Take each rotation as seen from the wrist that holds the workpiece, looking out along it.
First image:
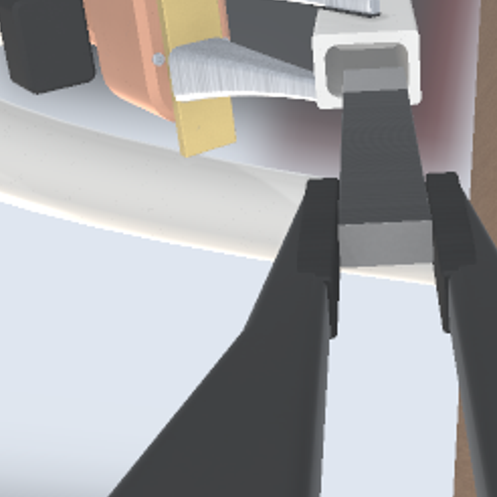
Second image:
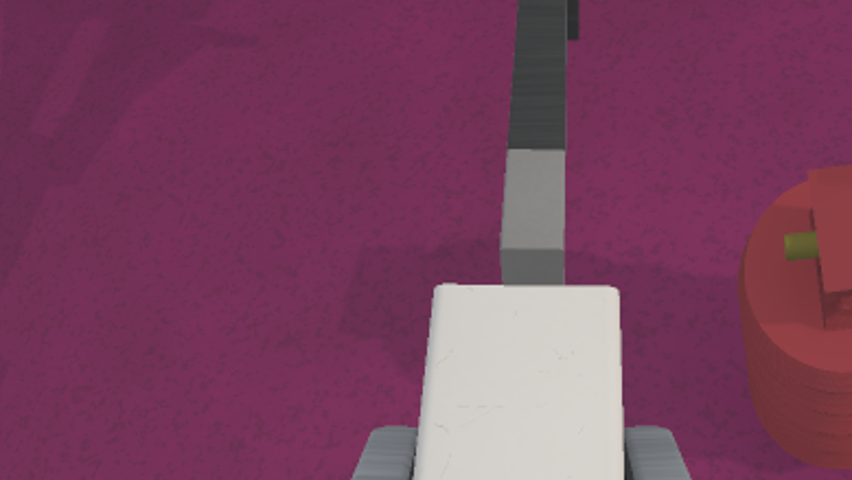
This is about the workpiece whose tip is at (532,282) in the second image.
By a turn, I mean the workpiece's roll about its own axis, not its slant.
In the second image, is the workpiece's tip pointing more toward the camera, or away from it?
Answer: Toward
